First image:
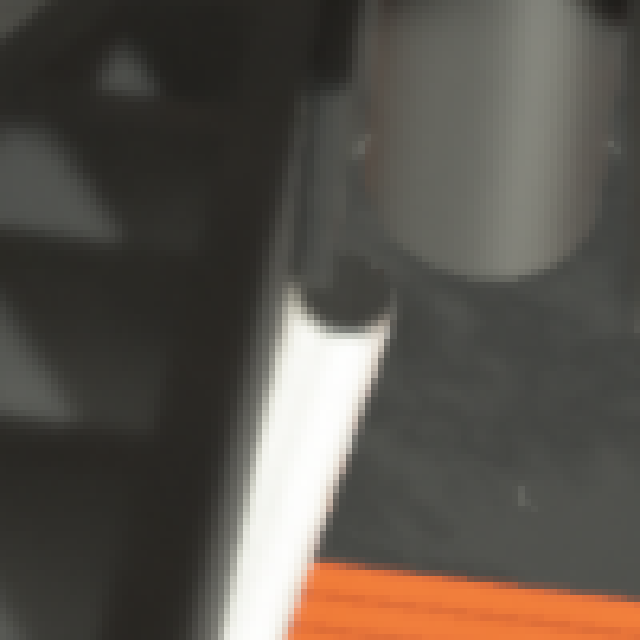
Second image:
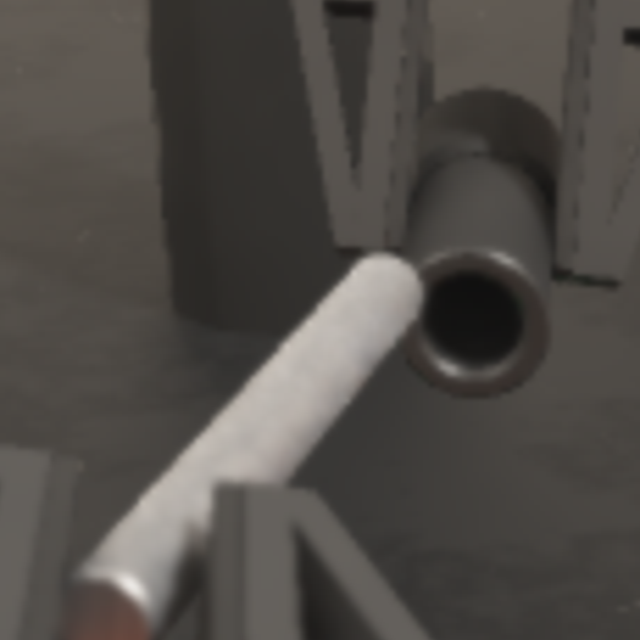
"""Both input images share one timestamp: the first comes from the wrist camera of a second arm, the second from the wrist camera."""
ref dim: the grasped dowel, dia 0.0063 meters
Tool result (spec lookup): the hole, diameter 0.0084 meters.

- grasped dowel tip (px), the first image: [342, 291]
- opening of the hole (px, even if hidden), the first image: [482, 183]
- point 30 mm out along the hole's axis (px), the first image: [446, 509]
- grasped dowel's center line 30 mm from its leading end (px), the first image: [238, 616]
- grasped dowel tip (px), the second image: [385, 291]
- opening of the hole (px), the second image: [471, 324]
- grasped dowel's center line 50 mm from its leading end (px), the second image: [223, 483]
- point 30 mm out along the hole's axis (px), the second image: [458, 463]
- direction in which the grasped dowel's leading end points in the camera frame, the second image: [0.38, -0.09, 0.92]
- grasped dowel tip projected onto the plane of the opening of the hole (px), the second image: [389, 269]
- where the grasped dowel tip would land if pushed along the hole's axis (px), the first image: [347, 224]

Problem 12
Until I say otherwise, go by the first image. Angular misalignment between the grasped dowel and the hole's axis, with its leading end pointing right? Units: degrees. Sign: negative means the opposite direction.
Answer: 9

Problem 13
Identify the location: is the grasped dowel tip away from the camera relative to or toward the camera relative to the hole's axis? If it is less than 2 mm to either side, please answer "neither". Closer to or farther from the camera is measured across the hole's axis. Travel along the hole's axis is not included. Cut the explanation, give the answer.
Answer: toward

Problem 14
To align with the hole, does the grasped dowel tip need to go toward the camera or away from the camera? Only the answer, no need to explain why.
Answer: away

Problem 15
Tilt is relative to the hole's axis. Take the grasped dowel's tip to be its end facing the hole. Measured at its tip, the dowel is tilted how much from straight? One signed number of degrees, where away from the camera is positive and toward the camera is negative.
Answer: +3°

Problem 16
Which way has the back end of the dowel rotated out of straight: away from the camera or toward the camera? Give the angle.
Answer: Toward the camera, 3°
